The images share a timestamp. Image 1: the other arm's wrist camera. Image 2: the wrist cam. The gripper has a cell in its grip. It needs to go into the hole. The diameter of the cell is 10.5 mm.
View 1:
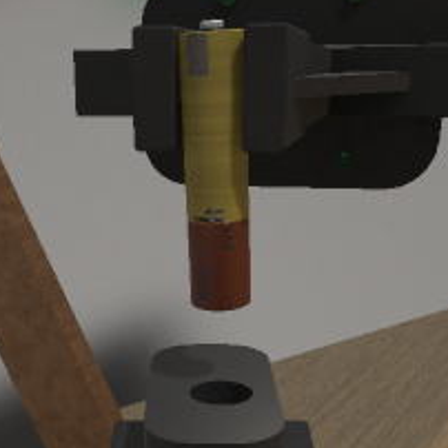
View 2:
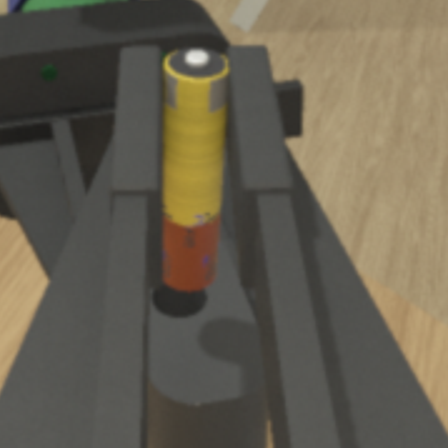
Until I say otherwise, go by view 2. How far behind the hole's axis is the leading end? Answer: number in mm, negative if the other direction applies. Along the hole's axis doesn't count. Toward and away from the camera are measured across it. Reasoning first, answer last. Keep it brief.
View 2: leading end at x=187, y=272, hole at x=179, y=297
View 1: leading end at x=221, y=303, hole at x=221, y=392
Let g be the gap along the axis, d the offset away from view 2's camera, and s the offset to the right in view 2
s ≈ 1.6 mm
In view 2 it looks 4.4 mm out along the axis: 0.72 g + 0.7 d = 4.4
In view 1 it looks 15.6 mm out along the axis: 0.92 g - 0.38 d + 0.07 s = 15.6
Solving: g = 13.6 mm, d = -7.7 mm
Answer: -7.7
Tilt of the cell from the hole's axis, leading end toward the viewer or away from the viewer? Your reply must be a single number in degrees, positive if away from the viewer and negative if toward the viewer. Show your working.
Leading end at x=187, y=272
30 mm back along its center line: x=193, y=135
If it were straight, that would be at x=185, y=135
The difference has a component of 0.6 px away from the viewer
At about 3.41 px/mm, that's 0.6 / 3.41 = 0.2 mm
Its rear end leans asin(0.2 / 30) = 0° that way
Answer: 0
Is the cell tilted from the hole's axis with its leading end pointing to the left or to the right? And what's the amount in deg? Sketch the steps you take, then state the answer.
Leading end at x=187, y=272
30 mm back along its center line: x=193, y=135
If it were straight, that would be at x=185, y=135
The difference has a component of 7.9 px to the right
At about 5.98 px/mm, that's 7.9 / 5.98 = 1.3 mm
Its rear end leans asin(1.3 / 30) = 2° that way, so its leading end points to the left
Answer: Left, 2°
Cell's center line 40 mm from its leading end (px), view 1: x=212, y=57
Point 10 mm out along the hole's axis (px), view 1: x=221, y=337
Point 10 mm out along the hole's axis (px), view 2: x=178, y=258
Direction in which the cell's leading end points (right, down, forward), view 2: [-0.01, 0.89, 0.46]
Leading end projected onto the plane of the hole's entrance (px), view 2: x=188, y=326
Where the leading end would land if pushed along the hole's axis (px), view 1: x=220, y=375
